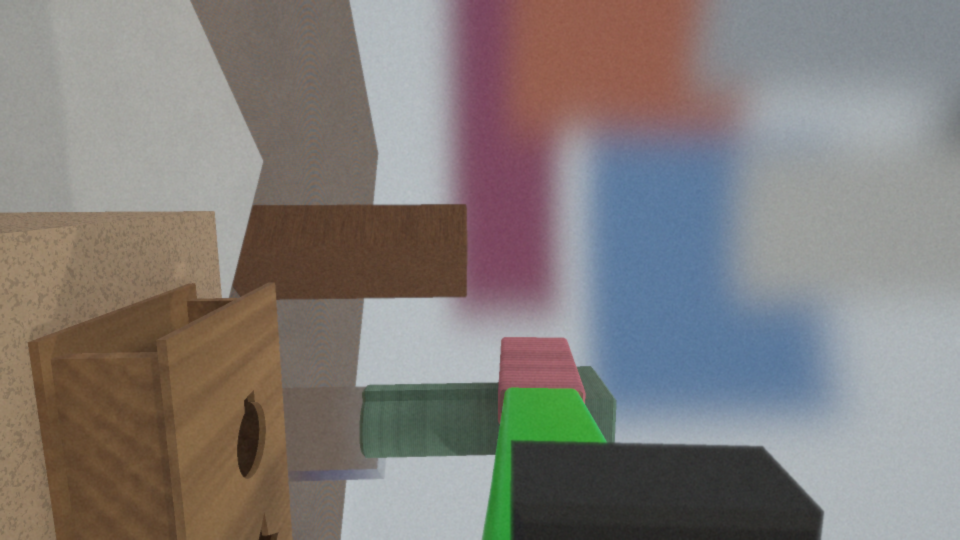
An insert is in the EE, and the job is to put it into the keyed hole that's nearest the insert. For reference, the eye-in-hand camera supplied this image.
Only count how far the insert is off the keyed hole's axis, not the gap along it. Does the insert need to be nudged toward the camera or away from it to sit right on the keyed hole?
Toward it
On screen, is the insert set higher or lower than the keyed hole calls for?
higher
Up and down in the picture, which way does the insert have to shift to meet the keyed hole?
Down
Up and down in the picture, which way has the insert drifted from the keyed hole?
Up
